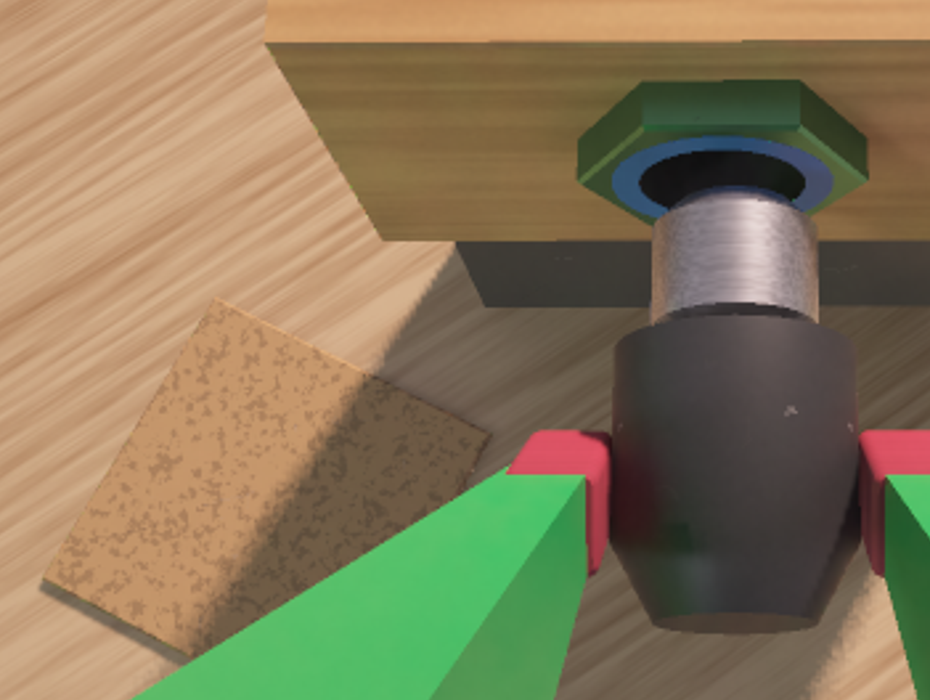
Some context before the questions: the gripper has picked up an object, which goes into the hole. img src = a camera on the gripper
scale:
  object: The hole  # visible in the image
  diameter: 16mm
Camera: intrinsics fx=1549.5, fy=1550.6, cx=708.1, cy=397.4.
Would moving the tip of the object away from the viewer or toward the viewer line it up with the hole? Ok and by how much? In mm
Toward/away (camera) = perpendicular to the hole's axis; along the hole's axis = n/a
4.3 mm away

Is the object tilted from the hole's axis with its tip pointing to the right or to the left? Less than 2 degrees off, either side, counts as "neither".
neither

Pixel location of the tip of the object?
[734, 209]

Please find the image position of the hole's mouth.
[722, 184]

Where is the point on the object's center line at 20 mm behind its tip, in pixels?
[735, 418]

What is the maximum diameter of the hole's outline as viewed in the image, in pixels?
166

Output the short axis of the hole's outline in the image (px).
67

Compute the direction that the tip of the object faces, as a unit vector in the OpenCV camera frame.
[0.00, -0.96, 0.27]

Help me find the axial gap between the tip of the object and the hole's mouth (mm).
4.3

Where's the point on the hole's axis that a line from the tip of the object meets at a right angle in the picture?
[722, 226]

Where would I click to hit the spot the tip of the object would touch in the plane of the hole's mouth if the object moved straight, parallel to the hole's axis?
[734, 165]

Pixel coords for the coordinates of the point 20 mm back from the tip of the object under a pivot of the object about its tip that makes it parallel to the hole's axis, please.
[735, 418]

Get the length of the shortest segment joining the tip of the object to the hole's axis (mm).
4.5
